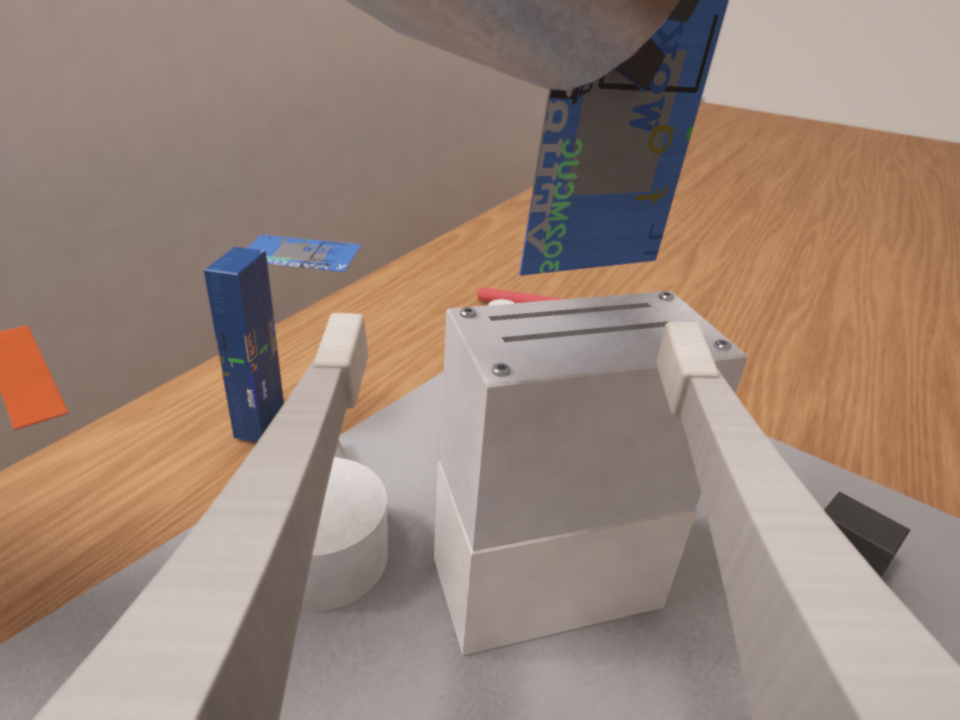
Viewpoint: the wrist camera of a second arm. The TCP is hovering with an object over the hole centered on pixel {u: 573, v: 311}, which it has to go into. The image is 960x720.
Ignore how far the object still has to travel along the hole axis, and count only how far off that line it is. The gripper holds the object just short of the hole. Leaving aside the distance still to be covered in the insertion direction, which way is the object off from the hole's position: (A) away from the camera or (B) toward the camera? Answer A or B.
A
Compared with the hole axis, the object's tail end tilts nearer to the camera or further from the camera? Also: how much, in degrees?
1° further
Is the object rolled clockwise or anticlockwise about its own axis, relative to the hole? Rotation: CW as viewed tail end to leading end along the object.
anticlockwise
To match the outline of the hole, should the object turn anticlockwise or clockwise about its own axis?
clockwise
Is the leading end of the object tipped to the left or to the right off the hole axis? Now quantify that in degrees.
3° left
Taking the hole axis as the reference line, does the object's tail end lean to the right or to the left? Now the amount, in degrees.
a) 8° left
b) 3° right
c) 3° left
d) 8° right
b
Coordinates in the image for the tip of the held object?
[591, 267]
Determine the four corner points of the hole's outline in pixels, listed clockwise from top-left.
[488, 316], [647, 302], [652, 306], [491, 321]
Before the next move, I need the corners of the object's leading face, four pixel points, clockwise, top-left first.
[522, 274], [651, 260], [652, 261], [524, 275]
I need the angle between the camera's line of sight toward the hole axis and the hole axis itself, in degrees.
63
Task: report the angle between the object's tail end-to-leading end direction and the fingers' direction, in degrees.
66
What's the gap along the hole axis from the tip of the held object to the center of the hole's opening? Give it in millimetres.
11.9 mm
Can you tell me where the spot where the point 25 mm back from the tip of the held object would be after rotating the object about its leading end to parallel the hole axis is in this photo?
[604, 191]
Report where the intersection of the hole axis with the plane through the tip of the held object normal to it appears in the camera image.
[578, 277]
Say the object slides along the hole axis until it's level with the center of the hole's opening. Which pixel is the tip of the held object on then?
[585, 300]
